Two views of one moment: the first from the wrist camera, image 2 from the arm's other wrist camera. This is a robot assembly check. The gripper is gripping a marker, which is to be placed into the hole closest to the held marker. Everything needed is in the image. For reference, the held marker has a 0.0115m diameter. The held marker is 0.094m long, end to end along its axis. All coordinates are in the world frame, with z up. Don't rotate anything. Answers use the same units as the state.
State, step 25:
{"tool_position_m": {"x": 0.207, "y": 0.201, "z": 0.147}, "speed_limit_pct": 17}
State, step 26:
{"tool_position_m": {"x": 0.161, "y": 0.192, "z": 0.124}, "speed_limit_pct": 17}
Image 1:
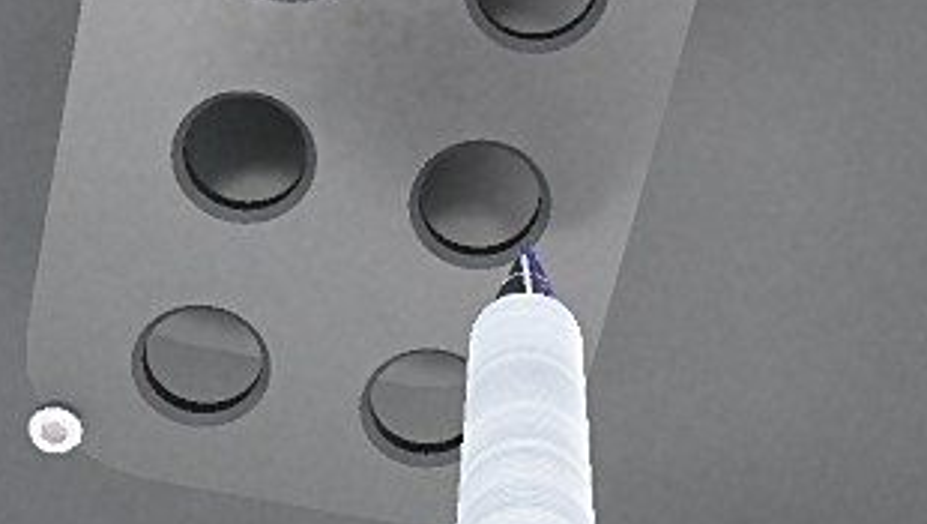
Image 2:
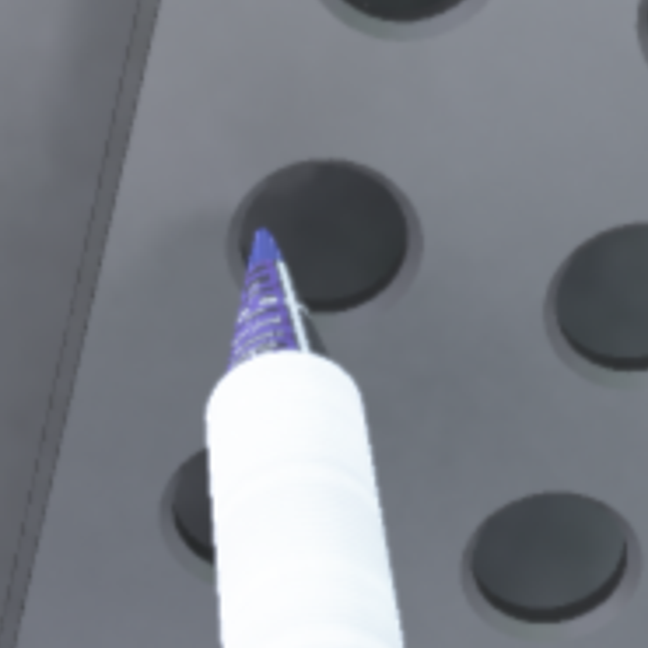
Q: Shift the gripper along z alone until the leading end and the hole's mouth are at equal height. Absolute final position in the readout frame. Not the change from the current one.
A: {"x": 0.161, "y": 0.192, "z": 0.120}
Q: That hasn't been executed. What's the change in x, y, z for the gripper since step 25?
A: {"x": -0.046, "y": -0.009, "z": -0.023}
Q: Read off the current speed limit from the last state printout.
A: 17%
